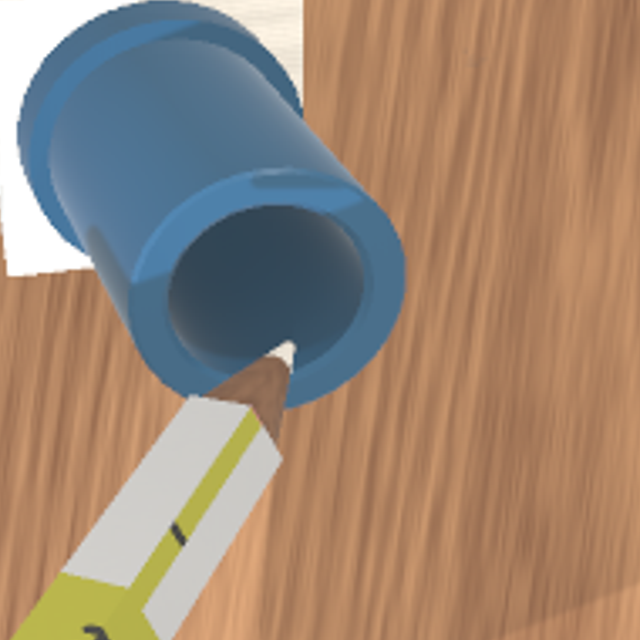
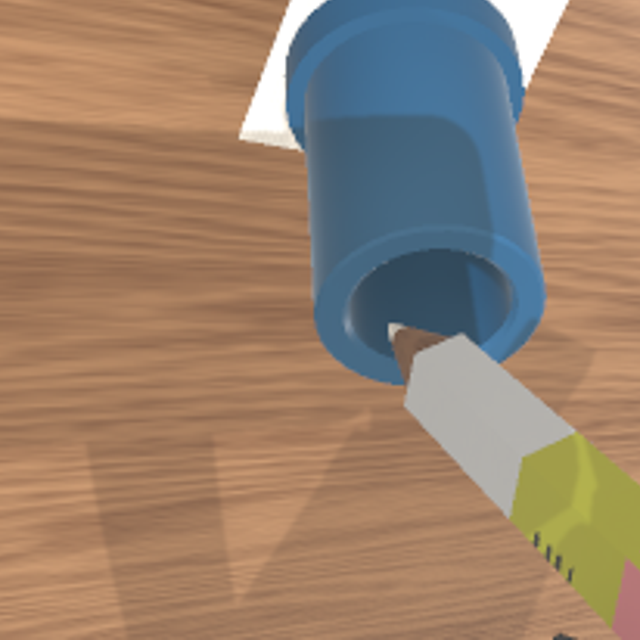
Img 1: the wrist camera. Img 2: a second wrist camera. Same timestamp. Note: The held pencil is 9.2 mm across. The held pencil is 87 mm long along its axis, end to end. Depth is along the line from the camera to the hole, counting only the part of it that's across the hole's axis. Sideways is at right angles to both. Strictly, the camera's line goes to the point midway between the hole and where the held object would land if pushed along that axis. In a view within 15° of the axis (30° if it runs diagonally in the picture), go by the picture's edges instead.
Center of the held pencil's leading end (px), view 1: (288, 346)
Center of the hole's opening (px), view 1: (268, 296)
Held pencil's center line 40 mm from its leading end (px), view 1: (120, 596)
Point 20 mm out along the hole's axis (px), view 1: (354, 421)
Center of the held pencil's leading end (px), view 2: (392, 327)
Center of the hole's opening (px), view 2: (431, 311)
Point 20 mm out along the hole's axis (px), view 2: (451, 480)
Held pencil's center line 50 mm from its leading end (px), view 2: (593, 520)
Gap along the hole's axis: 2 mm
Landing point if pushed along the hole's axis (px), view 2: (390, 312)
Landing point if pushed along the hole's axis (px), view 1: (281, 335)
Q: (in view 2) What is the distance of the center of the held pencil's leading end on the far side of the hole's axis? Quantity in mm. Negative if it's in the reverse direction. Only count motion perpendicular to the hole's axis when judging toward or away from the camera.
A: -1
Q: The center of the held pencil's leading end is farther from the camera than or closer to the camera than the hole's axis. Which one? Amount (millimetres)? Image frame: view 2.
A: Closer, 1 mm
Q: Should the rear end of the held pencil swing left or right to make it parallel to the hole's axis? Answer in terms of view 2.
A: Left
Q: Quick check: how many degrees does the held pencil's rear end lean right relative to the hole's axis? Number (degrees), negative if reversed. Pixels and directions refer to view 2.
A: 16
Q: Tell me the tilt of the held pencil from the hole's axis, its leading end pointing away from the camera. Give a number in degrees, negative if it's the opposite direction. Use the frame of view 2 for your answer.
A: 30
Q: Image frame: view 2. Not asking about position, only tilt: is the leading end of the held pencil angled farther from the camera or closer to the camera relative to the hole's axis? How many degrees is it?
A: Farther, 30°
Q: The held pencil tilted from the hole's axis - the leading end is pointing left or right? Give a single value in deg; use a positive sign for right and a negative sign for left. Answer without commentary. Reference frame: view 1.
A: 27
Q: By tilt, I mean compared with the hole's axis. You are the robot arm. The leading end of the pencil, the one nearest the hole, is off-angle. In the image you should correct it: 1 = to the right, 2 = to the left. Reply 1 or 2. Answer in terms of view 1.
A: 2
